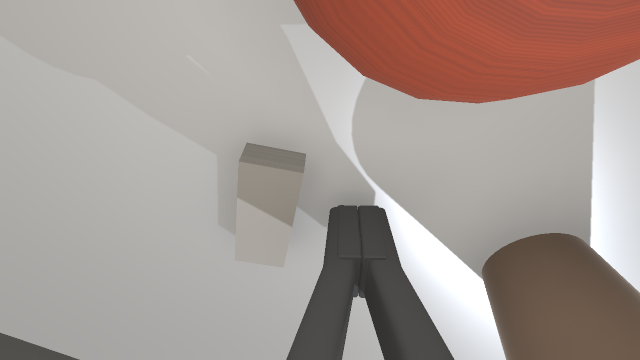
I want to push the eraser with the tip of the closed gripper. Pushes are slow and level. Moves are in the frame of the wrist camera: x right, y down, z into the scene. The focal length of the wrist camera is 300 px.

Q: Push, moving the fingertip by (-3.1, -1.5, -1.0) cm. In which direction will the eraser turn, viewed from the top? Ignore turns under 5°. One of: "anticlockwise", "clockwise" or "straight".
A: anticlockwise

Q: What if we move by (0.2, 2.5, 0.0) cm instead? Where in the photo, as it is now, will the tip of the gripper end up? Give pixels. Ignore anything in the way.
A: (360, 285)

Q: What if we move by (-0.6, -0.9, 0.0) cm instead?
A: (341, 204)

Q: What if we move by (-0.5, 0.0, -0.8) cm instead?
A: (345, 229)
